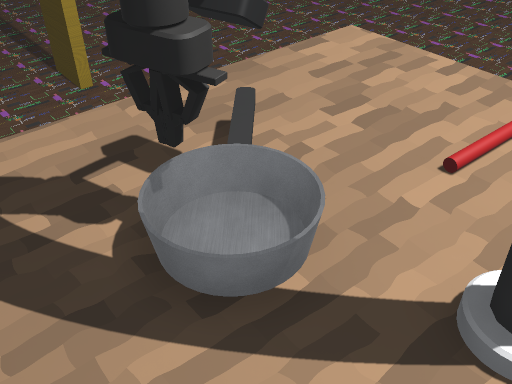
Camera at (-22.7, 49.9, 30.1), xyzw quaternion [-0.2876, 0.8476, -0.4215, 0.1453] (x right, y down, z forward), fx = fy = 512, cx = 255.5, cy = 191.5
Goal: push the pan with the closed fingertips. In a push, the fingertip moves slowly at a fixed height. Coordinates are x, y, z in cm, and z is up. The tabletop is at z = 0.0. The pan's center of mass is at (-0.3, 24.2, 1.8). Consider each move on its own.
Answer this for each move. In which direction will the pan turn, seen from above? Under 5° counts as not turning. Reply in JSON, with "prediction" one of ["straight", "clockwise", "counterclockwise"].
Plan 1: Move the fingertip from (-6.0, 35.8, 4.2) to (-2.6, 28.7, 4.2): {"prediction": "straight"}
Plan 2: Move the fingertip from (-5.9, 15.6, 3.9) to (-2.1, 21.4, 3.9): {"prediction": "straight"}
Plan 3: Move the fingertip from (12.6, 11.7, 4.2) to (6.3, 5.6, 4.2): {"prediction": "clockwise"}
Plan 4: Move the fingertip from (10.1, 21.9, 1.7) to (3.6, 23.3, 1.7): {"prediction": "straight"}
